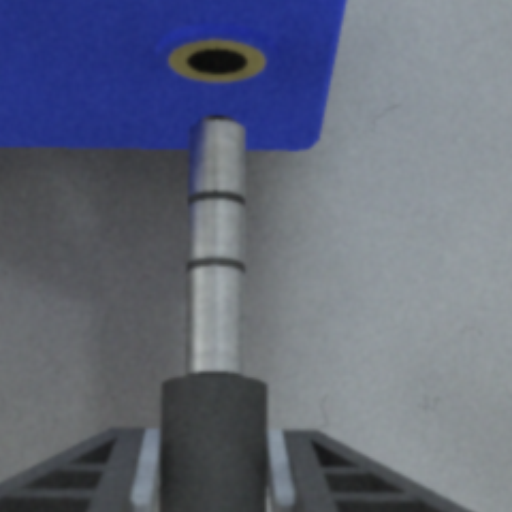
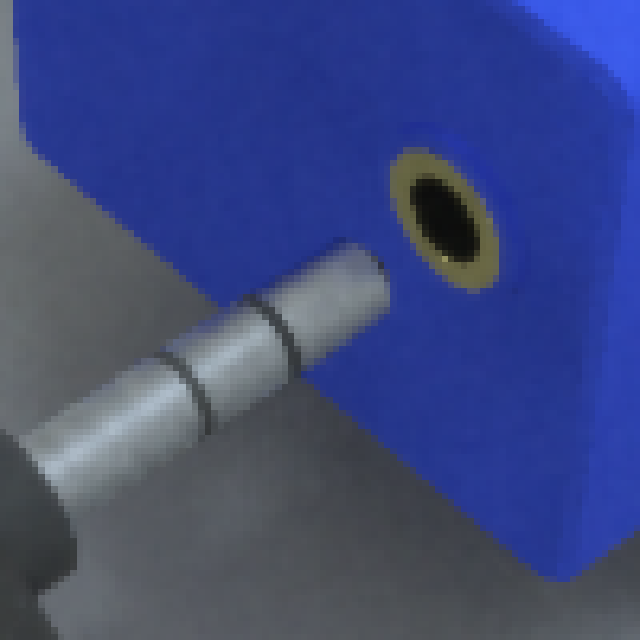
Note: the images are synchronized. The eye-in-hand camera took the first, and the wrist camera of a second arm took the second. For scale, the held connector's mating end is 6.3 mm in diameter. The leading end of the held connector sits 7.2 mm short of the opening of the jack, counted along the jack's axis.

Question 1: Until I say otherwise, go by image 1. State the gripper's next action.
It's lined up and straight, so push it straight in.

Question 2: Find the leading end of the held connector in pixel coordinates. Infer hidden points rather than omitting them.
(217, 123)

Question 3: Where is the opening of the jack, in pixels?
(217, 61)

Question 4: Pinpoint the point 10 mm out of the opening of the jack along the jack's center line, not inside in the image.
(216, 146)

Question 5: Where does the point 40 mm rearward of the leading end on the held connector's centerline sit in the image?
(213, 476)

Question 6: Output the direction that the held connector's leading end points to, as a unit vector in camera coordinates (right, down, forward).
[0.01, -0.99, 0.15]

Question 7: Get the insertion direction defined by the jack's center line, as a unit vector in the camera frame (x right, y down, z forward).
[0.01, -0.99, 0.15]

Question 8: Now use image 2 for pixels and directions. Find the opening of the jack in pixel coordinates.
(444, 219)

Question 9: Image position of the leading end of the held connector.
(369, 272)

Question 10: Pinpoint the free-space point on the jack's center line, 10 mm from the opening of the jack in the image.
(336, 289)

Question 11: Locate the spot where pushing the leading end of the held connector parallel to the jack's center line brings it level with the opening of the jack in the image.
(445, 223)

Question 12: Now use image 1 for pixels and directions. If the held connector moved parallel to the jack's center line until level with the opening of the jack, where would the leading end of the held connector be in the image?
(218, 62)
